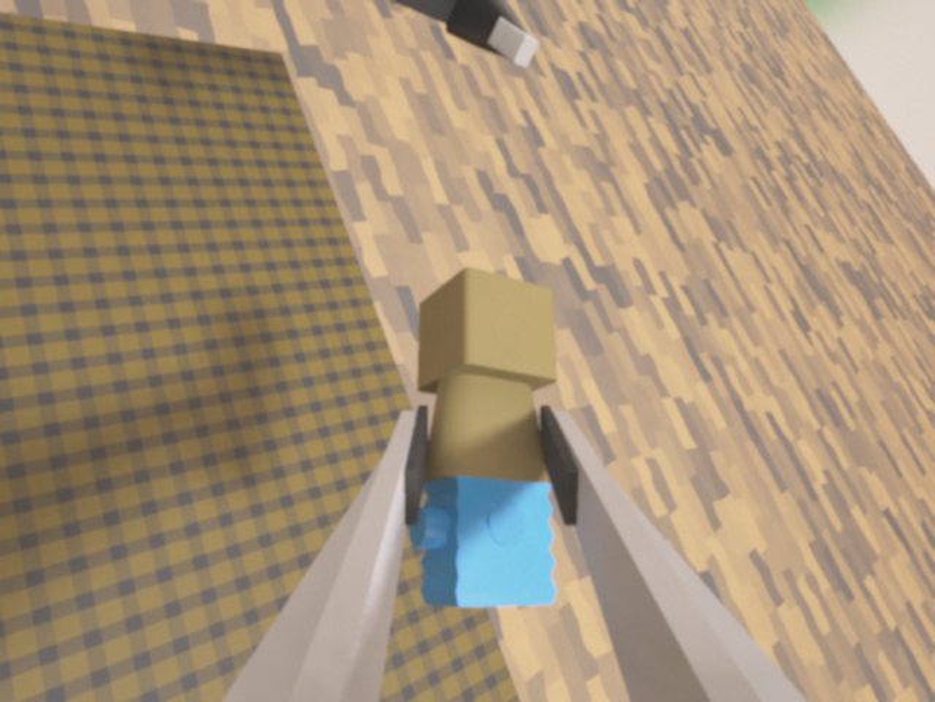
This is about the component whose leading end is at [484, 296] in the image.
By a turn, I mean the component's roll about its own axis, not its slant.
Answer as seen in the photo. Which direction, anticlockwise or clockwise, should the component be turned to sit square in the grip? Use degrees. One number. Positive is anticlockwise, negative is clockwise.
30
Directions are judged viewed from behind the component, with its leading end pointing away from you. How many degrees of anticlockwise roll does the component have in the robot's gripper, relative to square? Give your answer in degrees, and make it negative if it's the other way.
-30
